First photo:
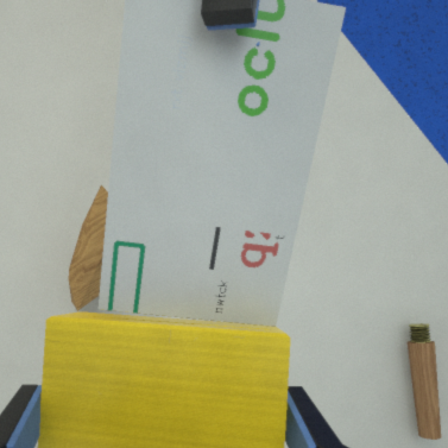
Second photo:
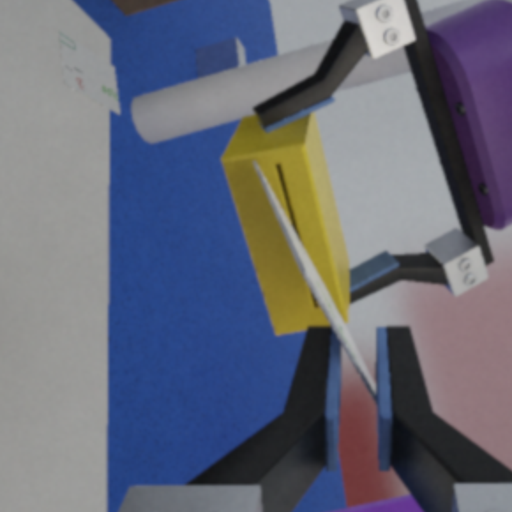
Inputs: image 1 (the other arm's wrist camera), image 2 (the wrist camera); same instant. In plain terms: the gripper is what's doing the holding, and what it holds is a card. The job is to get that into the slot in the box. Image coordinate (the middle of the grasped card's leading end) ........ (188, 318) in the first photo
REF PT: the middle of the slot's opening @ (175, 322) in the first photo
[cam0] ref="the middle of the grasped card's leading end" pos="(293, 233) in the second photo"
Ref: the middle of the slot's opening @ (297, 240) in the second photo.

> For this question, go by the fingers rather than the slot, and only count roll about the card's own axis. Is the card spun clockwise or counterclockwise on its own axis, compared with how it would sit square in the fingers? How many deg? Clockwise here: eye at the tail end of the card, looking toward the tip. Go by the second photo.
26° counterclockwise
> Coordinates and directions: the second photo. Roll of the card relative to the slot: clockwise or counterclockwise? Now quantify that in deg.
13° counterclockwise
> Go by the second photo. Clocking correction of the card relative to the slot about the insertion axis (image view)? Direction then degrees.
CW 13 deg
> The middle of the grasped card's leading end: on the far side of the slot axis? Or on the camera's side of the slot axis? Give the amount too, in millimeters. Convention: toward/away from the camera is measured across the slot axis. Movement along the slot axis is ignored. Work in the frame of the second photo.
3 mm to the camera's side
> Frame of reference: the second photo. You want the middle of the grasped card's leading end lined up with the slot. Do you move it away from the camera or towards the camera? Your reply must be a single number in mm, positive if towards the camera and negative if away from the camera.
-3
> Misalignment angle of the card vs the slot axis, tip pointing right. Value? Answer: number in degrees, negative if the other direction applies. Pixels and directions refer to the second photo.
-13
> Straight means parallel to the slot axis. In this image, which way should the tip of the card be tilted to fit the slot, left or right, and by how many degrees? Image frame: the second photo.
Right, 13 degrees
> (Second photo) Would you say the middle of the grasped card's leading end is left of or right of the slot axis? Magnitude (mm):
2 mm left
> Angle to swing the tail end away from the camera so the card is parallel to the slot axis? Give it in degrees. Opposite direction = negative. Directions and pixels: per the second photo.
12
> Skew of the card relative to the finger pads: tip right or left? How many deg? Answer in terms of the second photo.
15° left
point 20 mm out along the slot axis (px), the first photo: (179, 256)
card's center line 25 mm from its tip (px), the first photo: (201, 236)
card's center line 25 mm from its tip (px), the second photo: (308, 262)
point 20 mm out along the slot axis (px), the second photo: (292, 274)
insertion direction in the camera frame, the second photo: [-0.04, -0.40, 0.92]
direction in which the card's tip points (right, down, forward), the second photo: [-0.29, -0.23, 0.93]
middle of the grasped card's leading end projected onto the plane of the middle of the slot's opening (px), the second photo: (294, 230)
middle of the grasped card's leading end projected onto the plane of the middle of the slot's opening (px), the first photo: (188, 323)
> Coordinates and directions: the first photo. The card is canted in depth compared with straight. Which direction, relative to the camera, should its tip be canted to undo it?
Toward the camera
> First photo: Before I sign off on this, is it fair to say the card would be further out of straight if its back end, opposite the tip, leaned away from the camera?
No
